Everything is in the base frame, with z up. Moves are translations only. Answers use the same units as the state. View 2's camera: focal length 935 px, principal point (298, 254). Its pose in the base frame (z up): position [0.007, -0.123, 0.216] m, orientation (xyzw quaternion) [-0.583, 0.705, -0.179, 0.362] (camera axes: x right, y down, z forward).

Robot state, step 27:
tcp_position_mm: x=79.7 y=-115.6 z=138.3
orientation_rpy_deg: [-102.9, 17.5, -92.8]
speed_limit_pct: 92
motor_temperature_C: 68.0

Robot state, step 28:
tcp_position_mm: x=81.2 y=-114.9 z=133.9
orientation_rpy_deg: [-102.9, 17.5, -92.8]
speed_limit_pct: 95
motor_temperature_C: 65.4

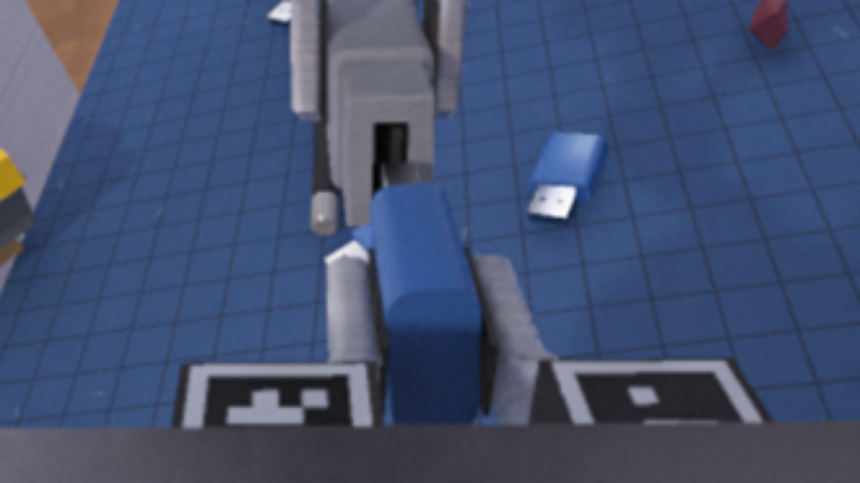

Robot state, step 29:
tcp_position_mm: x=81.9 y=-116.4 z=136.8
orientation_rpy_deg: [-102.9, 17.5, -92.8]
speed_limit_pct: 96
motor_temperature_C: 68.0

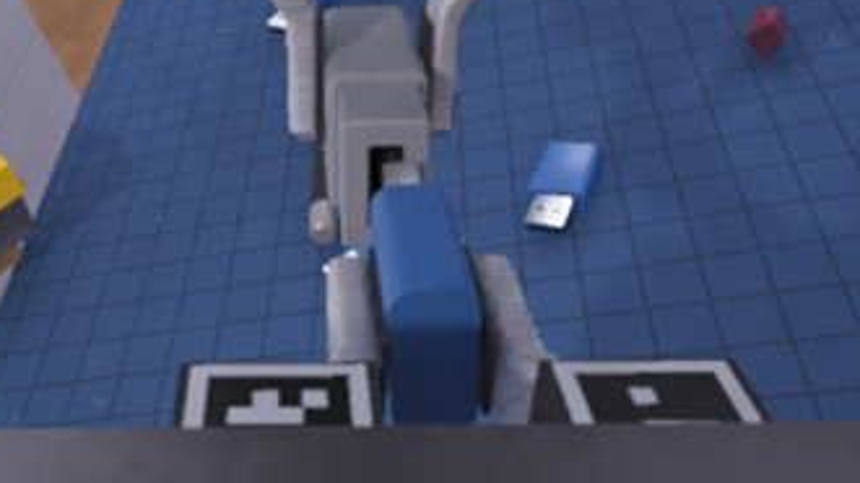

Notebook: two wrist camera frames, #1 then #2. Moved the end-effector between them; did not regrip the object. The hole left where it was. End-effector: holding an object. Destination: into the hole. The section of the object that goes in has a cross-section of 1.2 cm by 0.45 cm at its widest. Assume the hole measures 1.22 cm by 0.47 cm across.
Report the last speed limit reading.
96%
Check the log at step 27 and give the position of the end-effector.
x=79.7 y=-115.6 z=138.3
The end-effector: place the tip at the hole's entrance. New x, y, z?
x=84.9 y=-115.0 z=137.5
